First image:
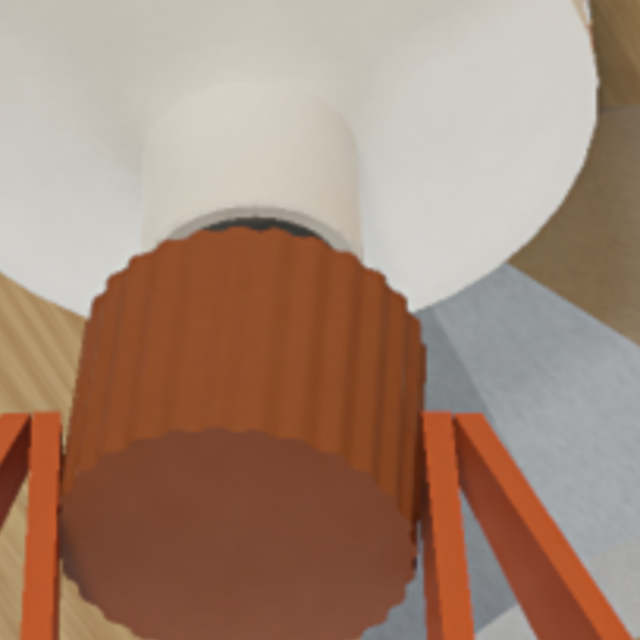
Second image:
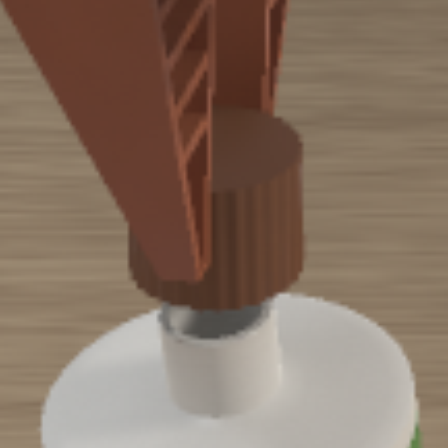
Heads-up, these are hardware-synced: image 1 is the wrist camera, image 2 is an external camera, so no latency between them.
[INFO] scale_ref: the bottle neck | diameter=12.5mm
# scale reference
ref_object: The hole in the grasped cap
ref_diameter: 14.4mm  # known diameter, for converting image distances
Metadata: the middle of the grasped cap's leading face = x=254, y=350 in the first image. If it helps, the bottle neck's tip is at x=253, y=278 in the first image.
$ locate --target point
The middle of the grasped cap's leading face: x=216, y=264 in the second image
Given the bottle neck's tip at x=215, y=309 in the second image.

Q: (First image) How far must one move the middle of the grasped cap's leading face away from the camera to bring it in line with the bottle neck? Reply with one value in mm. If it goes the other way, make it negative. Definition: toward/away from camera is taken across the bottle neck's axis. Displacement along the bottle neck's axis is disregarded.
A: 0.7
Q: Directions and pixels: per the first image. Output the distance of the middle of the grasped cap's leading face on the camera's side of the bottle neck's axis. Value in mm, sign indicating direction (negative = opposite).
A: 0.7
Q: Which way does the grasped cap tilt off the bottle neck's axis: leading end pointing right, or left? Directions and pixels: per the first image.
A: Right
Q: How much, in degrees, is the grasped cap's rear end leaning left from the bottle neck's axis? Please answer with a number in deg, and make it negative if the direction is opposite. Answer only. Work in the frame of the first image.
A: 5
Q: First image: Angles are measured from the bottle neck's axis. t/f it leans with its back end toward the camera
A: true
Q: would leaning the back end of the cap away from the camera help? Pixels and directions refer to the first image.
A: yes
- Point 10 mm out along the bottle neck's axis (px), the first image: x=256, y=419
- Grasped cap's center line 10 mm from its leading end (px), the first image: x=240, y=491
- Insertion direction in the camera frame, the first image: [0.00, -0.75, 0.66]
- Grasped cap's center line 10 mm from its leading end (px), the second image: x=214, y=180
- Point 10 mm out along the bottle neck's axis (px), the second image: x=206, y=231
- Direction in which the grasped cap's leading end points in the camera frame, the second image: [0.00, 0.95, 0.31]
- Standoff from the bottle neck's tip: 5.8 mm
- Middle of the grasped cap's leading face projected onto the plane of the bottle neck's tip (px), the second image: x=222, y=310
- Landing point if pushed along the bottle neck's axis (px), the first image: x=252, y=270
